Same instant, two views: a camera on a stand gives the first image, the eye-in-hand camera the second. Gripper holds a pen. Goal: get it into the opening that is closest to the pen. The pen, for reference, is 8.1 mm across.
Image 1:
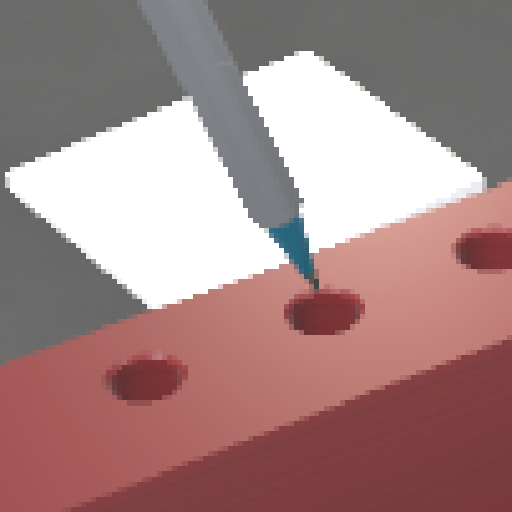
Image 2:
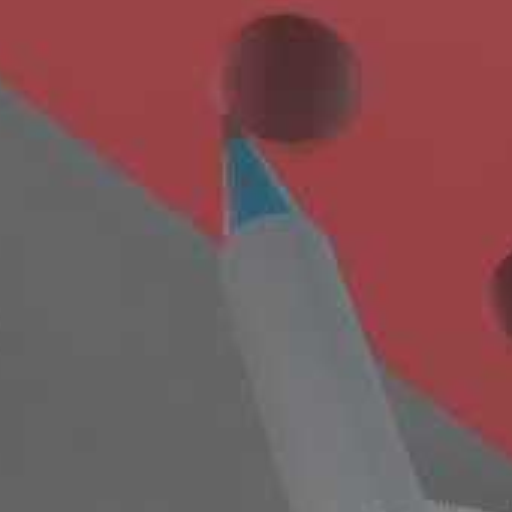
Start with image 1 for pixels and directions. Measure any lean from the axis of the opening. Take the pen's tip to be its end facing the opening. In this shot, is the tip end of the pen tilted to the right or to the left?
It's tilted to the right.
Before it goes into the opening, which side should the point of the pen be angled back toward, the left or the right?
It should be angled back toward the left.
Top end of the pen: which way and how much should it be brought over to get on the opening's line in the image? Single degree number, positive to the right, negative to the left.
15°
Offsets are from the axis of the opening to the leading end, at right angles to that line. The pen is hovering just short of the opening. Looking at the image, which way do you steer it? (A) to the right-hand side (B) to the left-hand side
A
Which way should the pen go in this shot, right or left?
It should go right.
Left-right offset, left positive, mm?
0.6 mm
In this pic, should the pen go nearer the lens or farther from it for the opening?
Nearer
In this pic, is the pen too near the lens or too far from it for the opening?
Too far
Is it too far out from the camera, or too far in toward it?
Too far out from the camera, 5.3 mm.
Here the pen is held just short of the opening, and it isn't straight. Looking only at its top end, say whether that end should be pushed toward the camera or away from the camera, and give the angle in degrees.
Away from the camera, 8°
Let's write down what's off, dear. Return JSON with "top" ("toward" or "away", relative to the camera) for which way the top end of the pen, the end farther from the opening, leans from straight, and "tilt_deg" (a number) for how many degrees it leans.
{"top": "toward", "tilt_deg": 8}
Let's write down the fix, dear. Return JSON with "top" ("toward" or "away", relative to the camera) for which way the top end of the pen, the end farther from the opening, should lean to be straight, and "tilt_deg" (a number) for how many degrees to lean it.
{"top": "away", "tilt_deg": 8}
